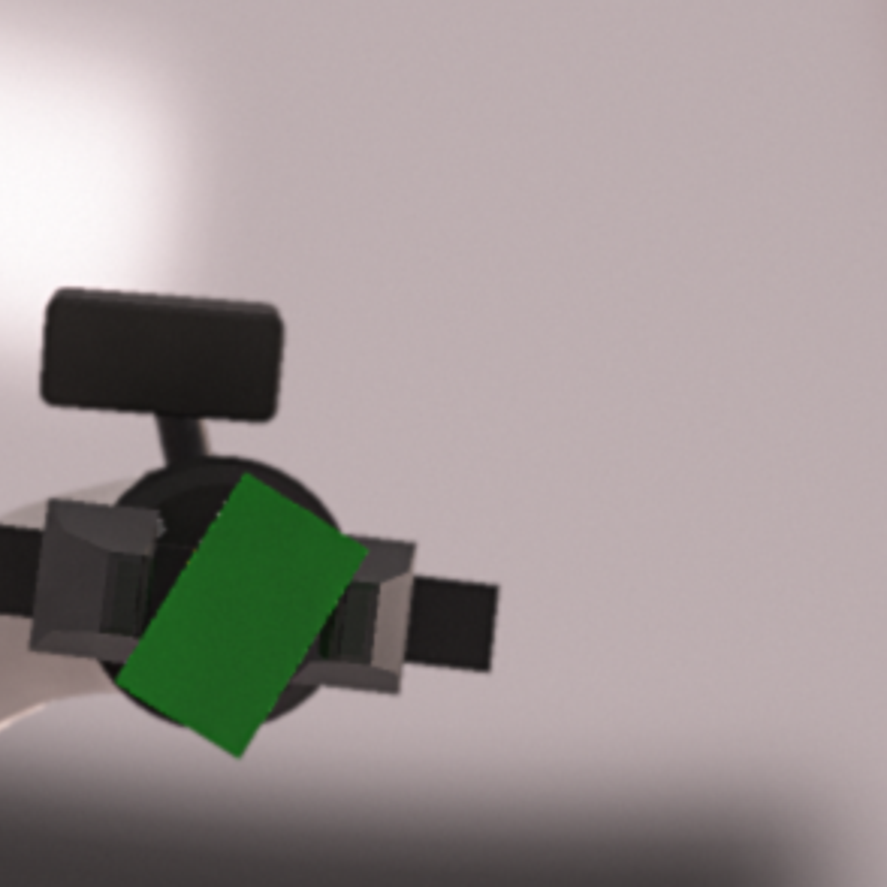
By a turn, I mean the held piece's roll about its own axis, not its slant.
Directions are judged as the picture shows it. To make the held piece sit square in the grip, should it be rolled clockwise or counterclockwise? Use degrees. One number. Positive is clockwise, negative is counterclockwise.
-25
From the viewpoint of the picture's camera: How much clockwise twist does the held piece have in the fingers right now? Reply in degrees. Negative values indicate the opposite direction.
+25
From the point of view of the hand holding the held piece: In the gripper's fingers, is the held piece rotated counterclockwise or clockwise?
counterclockwise
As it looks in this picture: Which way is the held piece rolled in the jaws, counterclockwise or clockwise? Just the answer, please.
clockwise
